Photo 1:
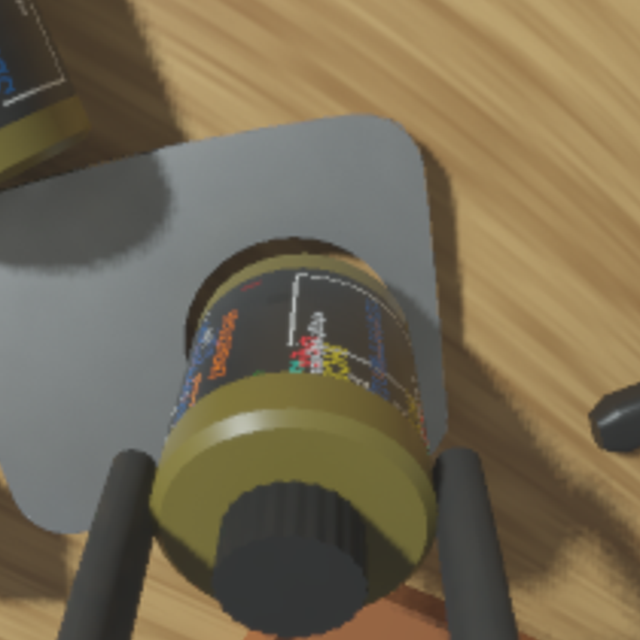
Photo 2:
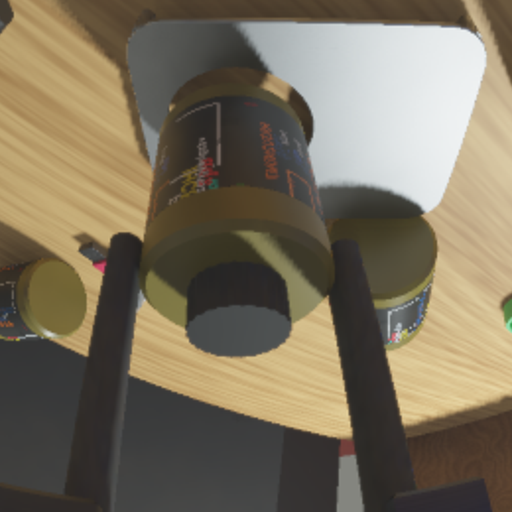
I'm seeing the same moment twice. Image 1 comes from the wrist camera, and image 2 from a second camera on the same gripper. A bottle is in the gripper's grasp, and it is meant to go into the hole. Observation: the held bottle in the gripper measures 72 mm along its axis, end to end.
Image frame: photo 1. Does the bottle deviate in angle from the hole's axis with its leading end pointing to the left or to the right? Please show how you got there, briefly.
Leading end at [303, 347]
50 mm back along its center line: [294, 494]
If it were straight, that would be at [331, 458]
The difference has a component of 44.2 px to the left
At about 5.9 px/mm, that's 44.2 / 5.9 = 7.5 mm
Its back end leans asin(7.5 / 50) = 9° that way, so its leading end points to the right
Answer: right
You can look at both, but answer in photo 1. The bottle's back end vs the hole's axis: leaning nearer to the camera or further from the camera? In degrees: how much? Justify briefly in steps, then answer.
Leading end at [303, 347]
50 mm back along its center line: [294, 494]
If it were straight, that would be at [331, 458]
The difference has a component of 30.3 px further from the camera
At about 4.98 px/mm, that's 30.3 / 4.98 = 6.1 mm
Its back end leans asin(6.1 / 50) = 7° that way, so its leading end points nearer to the camera
Answer: 7 deg further
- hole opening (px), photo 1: [291, 341]
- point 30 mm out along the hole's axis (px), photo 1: [303, 395]
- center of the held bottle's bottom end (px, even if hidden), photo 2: [231, 142]
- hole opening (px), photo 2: [240, 127]
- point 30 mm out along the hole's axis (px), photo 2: [229, 195]
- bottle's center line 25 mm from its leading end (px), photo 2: [233, 193]
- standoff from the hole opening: 6.8 mm
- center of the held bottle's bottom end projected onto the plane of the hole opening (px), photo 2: [233, 128]
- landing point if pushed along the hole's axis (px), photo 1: [300, 336]
